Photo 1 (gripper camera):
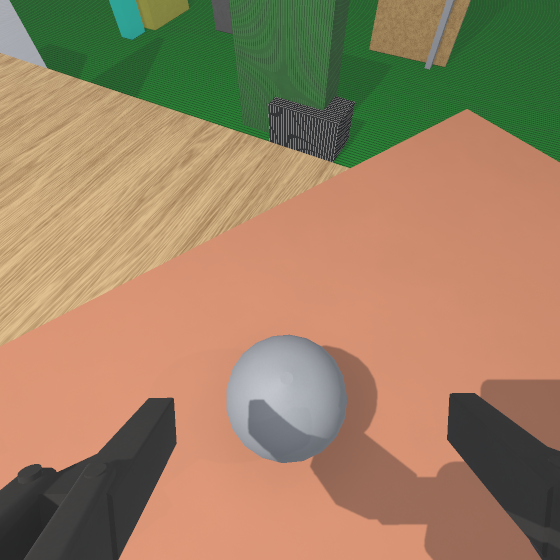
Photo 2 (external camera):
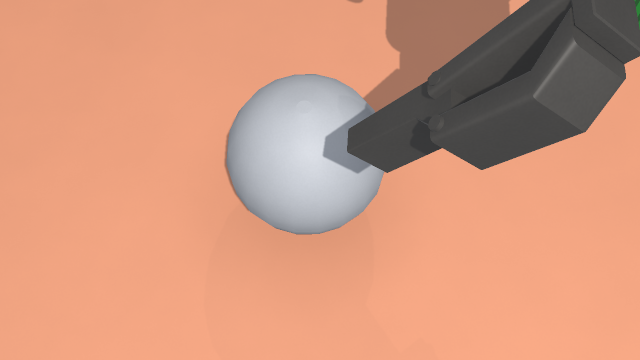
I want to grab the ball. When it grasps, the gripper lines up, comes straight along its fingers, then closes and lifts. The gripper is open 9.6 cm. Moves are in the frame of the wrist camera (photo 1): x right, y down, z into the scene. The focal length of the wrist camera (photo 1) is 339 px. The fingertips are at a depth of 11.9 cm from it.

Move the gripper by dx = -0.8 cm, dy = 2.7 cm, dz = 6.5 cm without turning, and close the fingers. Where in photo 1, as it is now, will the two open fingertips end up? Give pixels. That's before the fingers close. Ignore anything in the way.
(198, 421) and (374, 418)

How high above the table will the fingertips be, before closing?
3.8 cm

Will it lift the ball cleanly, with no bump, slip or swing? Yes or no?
Yes
